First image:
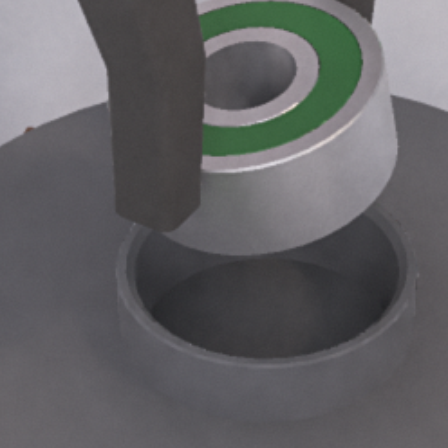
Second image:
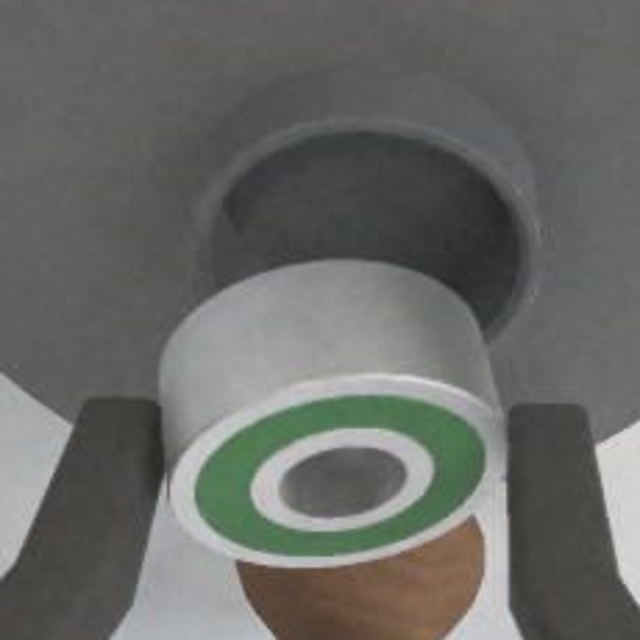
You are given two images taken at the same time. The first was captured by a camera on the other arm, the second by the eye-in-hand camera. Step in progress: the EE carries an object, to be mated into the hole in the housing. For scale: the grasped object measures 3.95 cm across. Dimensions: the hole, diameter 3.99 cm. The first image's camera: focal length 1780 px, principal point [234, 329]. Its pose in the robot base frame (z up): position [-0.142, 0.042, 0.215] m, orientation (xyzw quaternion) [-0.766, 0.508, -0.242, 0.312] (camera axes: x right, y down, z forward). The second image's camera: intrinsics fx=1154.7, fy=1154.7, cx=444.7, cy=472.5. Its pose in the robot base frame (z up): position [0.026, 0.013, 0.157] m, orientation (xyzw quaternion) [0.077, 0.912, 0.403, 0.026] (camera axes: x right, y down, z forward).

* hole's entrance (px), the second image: [366, 270]

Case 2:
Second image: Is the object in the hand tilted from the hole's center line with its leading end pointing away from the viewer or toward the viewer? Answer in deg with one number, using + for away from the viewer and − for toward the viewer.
-5

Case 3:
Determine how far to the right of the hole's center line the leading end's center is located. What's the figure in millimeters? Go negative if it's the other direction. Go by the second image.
-4.8

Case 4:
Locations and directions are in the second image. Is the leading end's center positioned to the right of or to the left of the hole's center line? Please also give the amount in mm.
left, 4.8 mm
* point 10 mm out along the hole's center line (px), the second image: [365, 325]
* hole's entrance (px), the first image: [266, 262]

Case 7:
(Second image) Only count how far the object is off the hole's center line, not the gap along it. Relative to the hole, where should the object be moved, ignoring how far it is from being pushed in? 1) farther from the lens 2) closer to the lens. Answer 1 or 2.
2

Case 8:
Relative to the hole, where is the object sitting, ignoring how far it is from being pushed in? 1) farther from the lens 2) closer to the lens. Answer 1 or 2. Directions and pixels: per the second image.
1
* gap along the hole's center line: 14.7 mm
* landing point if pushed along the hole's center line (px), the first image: [264, 236]
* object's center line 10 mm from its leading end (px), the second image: [335, 440]
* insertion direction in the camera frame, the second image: [-0.03, -0.78, 0.62]
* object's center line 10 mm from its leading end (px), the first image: [251, 107]
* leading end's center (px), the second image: [324, 373]
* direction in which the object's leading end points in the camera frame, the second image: [-0.19, -0.83, 0.53]
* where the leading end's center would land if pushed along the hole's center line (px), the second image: [328, 291]
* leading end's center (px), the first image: [263, 159]

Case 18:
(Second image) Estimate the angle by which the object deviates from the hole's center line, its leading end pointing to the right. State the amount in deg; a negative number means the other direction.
-9

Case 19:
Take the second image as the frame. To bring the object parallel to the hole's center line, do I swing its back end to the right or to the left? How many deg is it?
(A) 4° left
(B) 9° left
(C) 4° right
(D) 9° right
B
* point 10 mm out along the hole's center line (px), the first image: [266, 210]

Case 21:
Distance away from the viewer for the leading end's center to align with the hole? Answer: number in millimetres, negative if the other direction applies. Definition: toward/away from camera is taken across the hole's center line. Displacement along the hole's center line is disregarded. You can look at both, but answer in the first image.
-6.1

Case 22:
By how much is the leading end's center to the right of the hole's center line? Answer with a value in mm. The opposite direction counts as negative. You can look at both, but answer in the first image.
-0.3
